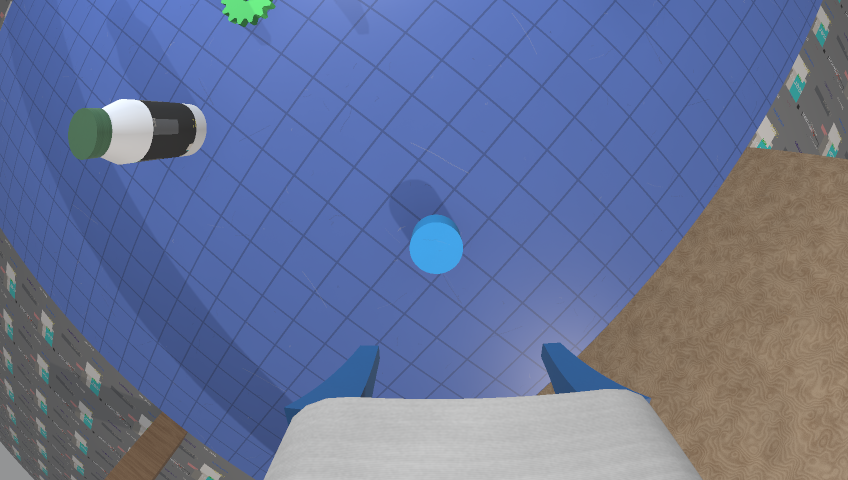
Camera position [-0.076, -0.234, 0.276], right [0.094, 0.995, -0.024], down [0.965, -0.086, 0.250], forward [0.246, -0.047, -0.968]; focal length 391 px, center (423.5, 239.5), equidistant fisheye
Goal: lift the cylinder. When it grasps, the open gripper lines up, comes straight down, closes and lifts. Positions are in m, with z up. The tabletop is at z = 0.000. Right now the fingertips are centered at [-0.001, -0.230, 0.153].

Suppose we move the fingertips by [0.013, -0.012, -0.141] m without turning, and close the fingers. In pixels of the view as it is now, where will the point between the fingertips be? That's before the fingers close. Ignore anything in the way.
[433, 267]

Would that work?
No
